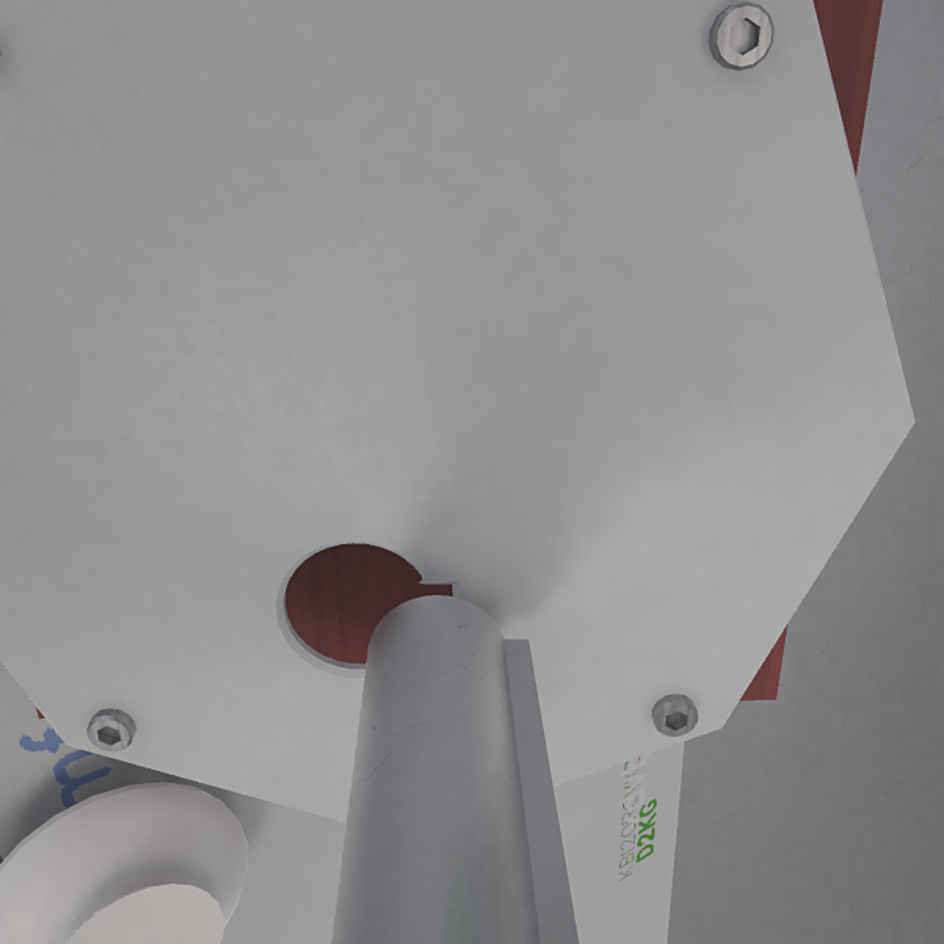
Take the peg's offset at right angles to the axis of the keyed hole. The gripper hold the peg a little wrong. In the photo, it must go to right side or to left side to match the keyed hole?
Left side
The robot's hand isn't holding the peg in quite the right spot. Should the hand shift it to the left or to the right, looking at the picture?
It should shift it to the left.
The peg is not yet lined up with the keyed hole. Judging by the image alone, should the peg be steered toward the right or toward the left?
Toward the left
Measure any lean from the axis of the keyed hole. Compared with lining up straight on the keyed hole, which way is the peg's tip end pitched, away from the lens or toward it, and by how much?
Away from the lens, 2°
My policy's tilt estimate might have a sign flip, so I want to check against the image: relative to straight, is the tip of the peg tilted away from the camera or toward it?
The tip is tilted away from the camera.
